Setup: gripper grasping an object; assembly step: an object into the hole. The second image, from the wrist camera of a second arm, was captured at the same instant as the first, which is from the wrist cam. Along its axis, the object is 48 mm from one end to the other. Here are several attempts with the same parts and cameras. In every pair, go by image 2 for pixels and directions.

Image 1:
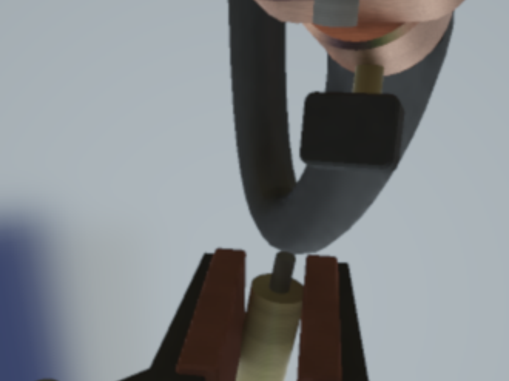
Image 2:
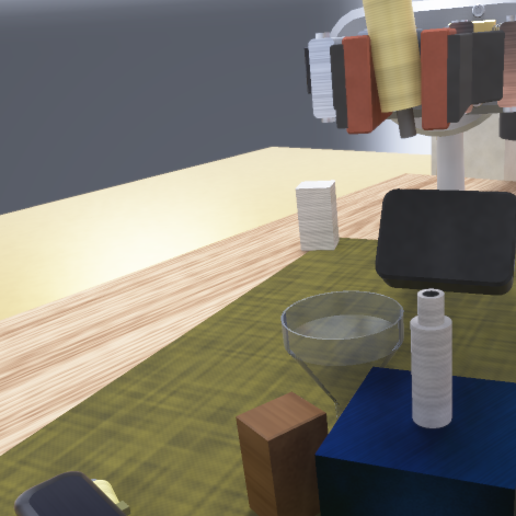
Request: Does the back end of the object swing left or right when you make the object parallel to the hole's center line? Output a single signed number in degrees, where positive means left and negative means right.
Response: -8
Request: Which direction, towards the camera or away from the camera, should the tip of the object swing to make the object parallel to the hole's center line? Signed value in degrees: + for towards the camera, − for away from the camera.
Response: -1
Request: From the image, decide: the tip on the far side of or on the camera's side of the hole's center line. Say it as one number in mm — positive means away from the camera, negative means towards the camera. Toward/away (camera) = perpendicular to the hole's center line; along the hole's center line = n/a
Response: 4.2

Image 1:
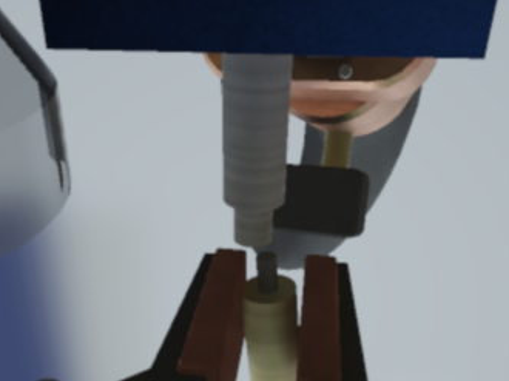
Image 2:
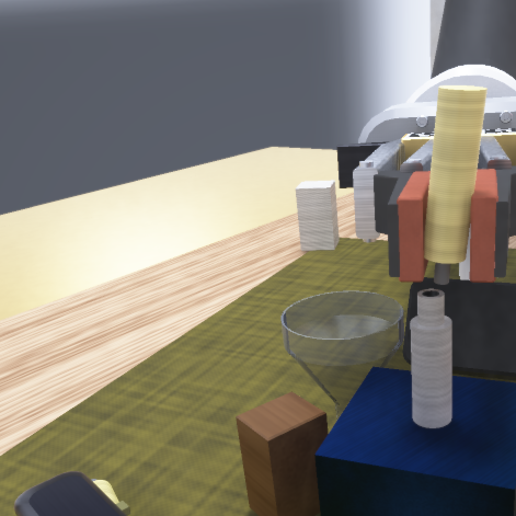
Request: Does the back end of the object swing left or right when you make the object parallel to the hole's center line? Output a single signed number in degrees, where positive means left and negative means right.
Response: 6
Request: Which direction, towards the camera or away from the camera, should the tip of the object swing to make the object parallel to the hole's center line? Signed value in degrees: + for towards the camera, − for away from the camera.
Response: 1
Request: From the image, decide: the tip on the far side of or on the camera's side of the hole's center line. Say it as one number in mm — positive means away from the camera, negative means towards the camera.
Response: 0.6
